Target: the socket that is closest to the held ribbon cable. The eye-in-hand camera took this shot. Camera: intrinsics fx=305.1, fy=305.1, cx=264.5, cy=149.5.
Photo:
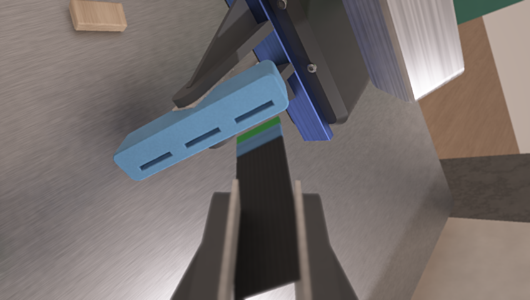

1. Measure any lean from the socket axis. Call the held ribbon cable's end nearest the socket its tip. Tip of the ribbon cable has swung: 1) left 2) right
1

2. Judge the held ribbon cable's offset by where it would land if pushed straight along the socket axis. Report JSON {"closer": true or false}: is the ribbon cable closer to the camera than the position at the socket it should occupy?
{"closer": true}

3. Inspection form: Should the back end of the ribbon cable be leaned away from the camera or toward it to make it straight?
The back end should be leaned 5° toward the camera.

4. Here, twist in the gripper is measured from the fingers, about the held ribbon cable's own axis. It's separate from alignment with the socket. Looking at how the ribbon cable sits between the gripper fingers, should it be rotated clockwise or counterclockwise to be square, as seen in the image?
Clockwise

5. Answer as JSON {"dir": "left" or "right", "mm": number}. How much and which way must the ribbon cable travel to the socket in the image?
{"dir": "left", "mm": 1.7}
